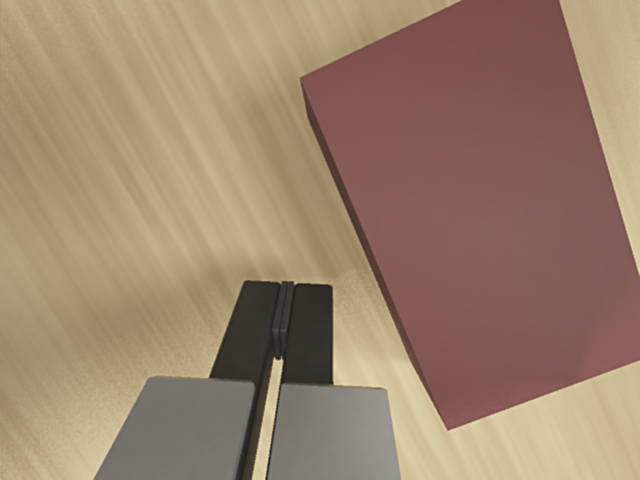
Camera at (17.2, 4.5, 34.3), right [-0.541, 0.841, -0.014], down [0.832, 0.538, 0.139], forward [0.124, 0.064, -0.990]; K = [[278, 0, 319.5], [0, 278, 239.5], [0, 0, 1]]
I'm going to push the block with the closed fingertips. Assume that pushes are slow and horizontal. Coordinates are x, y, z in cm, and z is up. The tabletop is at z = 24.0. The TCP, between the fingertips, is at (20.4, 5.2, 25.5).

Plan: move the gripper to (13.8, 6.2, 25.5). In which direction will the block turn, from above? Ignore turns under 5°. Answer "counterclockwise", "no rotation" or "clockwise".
clockwise
